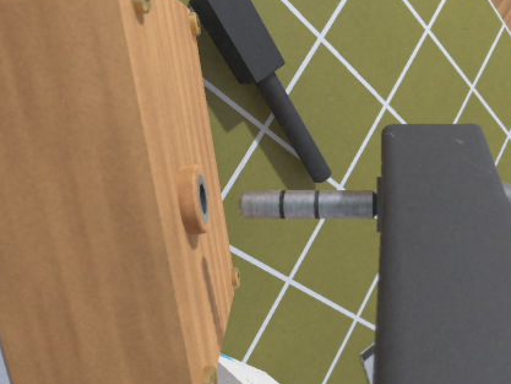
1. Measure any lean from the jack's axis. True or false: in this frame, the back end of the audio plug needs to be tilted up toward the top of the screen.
True
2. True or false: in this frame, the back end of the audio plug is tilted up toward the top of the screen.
False
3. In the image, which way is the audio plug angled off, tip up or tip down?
Tip up
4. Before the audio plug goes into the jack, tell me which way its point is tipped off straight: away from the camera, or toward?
Away
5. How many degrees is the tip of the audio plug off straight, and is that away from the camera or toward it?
9°, away from the camera
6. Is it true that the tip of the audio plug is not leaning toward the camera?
Yes
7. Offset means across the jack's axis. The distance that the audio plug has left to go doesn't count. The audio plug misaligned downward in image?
Yes
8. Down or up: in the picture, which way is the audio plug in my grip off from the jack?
down
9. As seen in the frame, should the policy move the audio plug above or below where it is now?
Above
